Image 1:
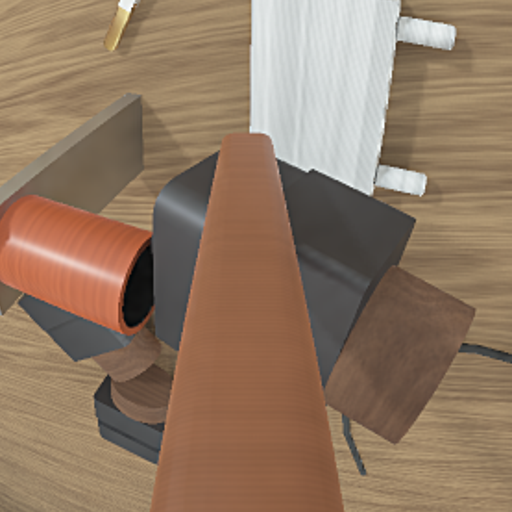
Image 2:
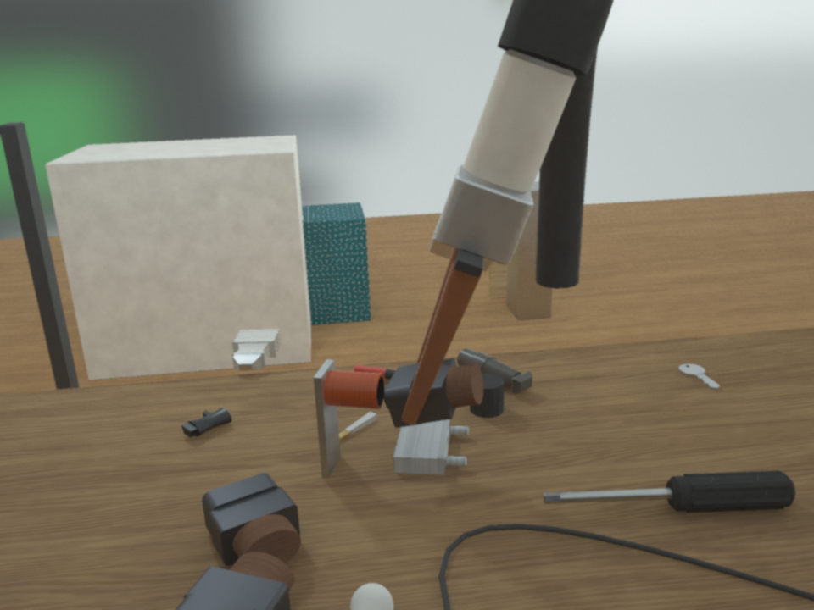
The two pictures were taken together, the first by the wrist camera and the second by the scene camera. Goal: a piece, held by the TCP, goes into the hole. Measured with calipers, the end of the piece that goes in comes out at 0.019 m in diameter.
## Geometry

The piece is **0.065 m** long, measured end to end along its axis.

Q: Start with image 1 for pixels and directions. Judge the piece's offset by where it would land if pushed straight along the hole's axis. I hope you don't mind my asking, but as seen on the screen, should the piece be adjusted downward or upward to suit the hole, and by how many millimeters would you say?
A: Downward, 13.8 mm
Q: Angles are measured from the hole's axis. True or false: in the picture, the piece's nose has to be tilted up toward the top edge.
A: False
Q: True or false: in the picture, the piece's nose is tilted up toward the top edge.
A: True
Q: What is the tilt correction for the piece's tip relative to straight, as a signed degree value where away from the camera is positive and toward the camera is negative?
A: -9.2°
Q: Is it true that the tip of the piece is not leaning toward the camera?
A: Yes
